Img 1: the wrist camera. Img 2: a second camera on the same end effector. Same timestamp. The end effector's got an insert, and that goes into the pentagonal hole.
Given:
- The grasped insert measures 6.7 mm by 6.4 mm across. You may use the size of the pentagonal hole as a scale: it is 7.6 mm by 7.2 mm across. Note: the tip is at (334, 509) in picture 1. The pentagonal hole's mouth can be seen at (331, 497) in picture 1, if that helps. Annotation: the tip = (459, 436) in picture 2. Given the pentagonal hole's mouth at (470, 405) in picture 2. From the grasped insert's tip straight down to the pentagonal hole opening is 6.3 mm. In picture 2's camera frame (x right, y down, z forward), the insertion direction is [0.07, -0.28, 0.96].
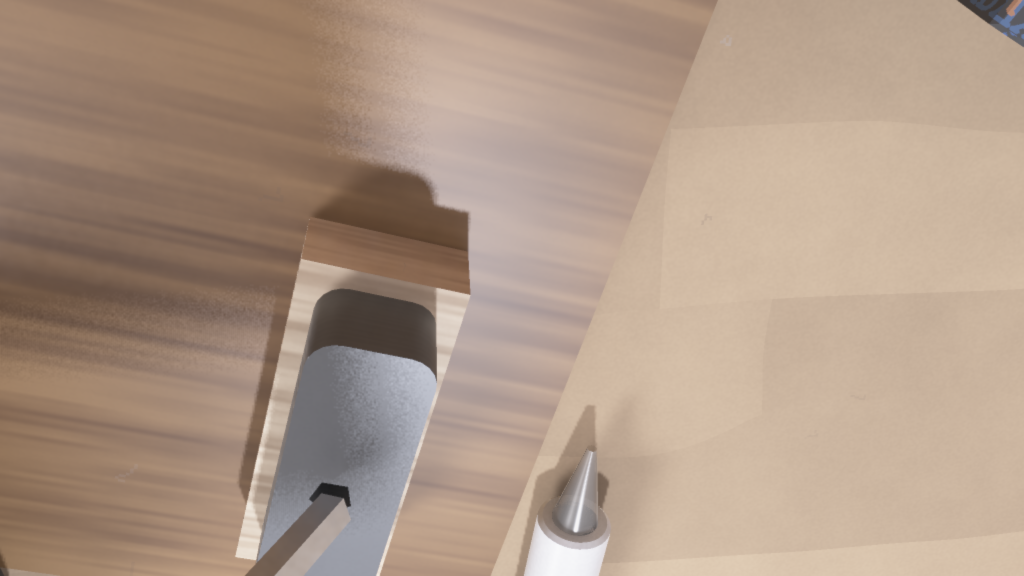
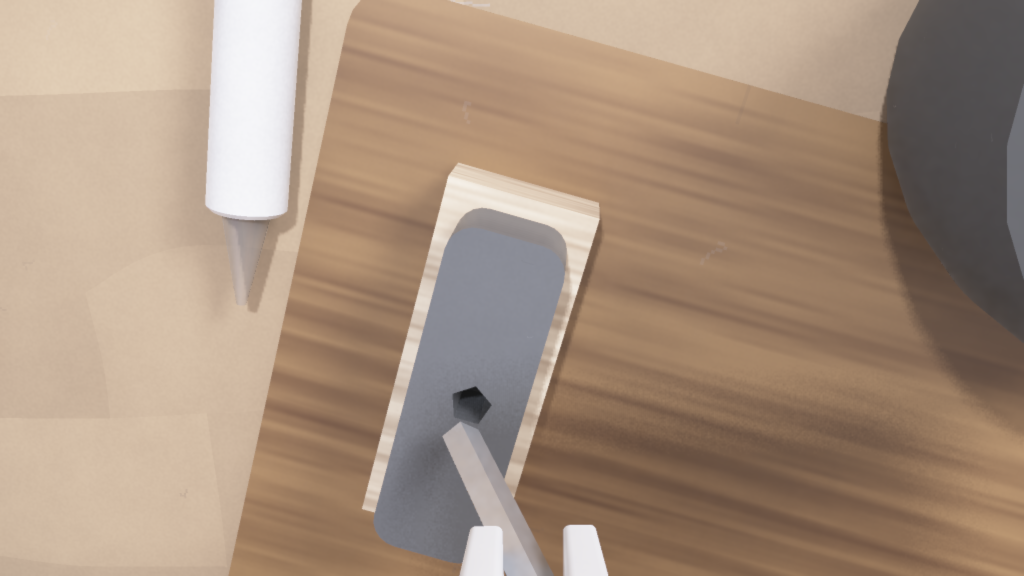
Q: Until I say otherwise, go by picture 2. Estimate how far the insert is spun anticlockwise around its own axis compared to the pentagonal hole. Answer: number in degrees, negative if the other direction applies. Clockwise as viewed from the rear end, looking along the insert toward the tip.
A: 16

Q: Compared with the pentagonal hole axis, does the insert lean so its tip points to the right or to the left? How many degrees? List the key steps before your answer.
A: Tip at (459, 436)
30 mm back along its center line: (512, 544)
If it were straight, that would be at (436, 518)
The difference has a component of 81.0 px to the right
At about 6.49 px/mm, that's 81.0 / 6.49 = 12.5 mm
Its rear end leans asin(12.5 / 30) = 25° that way, so its tip points to the left
Final answer: 25° left

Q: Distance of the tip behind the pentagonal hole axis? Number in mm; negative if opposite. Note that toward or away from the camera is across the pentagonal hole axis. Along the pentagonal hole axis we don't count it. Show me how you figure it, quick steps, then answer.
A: Picture 2: tip at (459, 436), pentagonal hole at (470, 405)
Picture 1: tip at (334, 509), pentagonal hole at (331, 497)
Let g be the gap along the axis, d the offset away from picture 2's camera, and s the offset to the right in picture 2
s ≈ -0.3 mm
In picture 2 it looks 5.9 mm out along the axis: 0.4 g + 0.92 d = 5.9
In picture 1 it looks 1.8 mm out along the axis: 0.7 g - 0.71 d - 0.08 s = 1.8
Solving: g = 6.3 mm, d = 3.7 mm
Final answer: 3.7

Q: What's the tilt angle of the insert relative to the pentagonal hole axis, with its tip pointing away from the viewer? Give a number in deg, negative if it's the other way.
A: -5
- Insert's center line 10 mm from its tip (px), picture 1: (304, 541)
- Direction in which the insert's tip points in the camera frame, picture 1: [0.32, -0.34, 0.89]
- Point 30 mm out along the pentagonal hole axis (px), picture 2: (449, 479)
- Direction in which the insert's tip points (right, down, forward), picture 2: [-0.31, -0.44, 0.84]
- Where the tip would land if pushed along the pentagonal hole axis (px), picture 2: (464, 422)
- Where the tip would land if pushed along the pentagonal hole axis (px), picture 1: (336, 483)

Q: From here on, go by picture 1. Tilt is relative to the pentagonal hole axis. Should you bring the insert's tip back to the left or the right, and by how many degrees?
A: The left, 24°

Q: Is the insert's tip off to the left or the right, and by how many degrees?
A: The right, 24°

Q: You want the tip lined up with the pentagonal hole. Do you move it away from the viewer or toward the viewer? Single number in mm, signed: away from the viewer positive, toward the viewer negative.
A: 3.6

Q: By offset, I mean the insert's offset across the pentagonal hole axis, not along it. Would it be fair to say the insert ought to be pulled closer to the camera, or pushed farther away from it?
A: pushed
